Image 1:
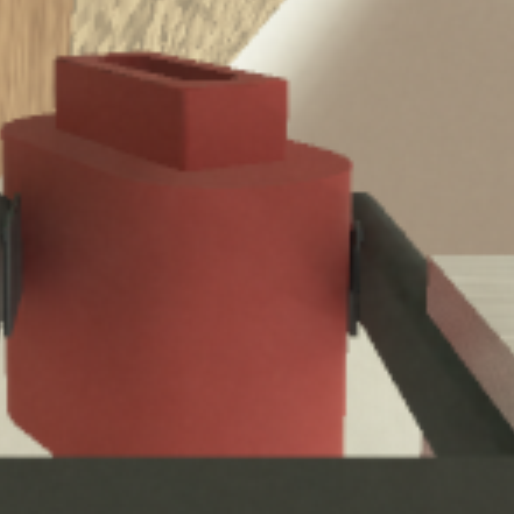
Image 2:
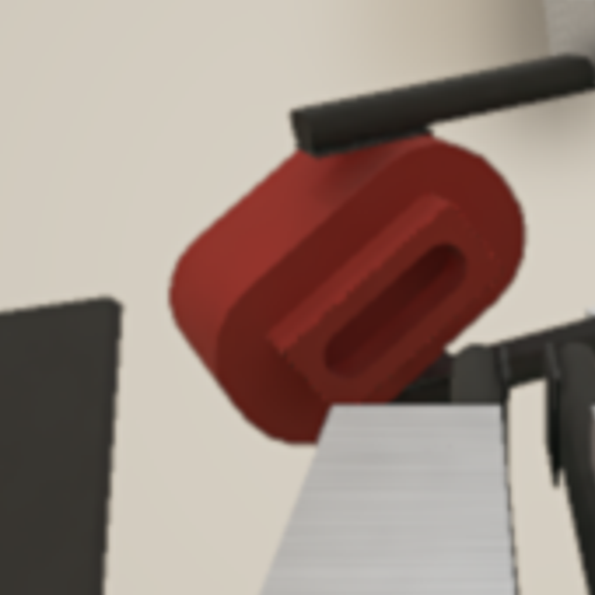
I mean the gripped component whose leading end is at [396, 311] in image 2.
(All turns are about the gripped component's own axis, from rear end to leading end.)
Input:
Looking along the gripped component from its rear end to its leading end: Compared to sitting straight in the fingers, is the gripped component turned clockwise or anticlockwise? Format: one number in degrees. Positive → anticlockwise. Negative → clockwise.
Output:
-29
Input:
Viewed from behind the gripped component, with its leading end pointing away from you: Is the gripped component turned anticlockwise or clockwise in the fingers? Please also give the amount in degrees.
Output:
clockwise, 29°
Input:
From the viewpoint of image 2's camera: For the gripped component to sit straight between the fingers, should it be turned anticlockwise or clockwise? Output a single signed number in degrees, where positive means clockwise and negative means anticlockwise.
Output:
29
